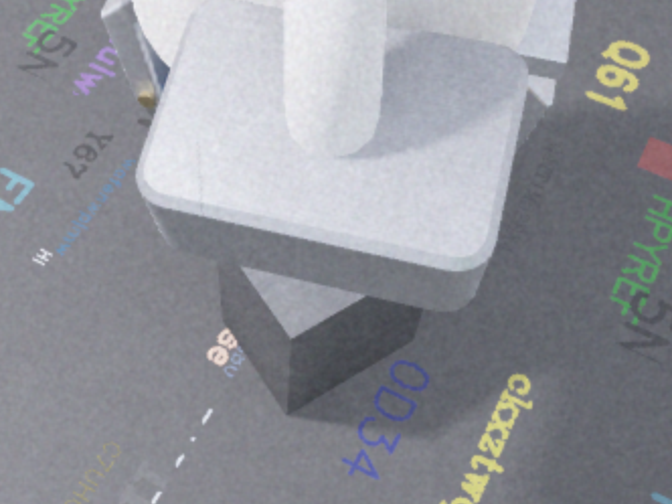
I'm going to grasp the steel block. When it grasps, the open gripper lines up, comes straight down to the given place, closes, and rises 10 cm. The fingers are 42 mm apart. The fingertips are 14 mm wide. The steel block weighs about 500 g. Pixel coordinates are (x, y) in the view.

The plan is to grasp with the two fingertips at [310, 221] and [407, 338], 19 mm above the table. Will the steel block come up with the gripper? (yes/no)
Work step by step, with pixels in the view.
Way in: clear.
The fingers overlap it by 28 mm from their tips.
Width at the pads: 33 mm
Once gripped, the pads press on it head-on.
Weight: about 500 g
Center of mass: [321, 289], 11 mm horizontally from the middle of where it's gripped
The pads can hold that.
Answer: yes
